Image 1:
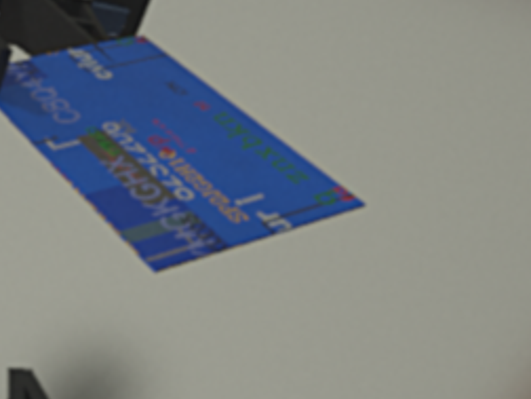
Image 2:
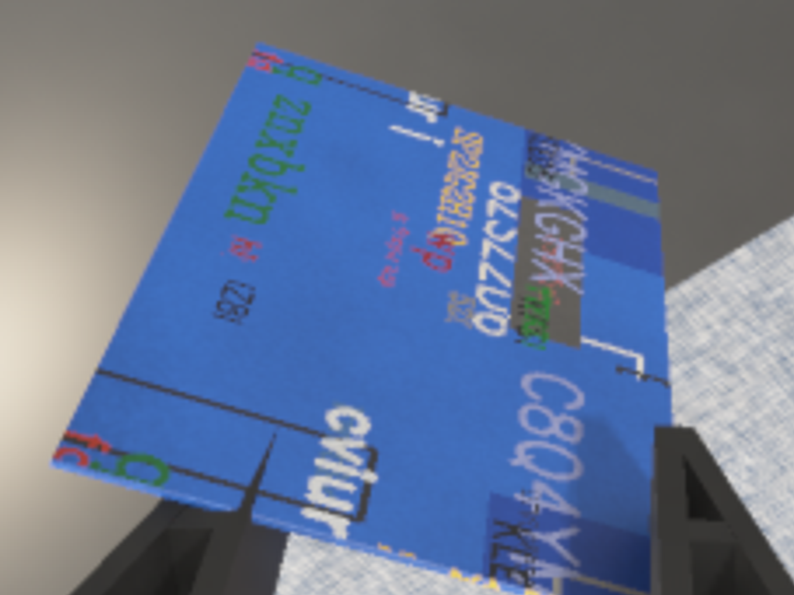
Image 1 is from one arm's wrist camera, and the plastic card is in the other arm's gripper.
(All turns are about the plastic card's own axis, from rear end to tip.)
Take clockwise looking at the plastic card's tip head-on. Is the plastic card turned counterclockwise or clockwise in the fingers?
Counterclockwise
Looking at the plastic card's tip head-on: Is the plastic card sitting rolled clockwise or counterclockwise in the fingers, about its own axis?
Counterclockwise
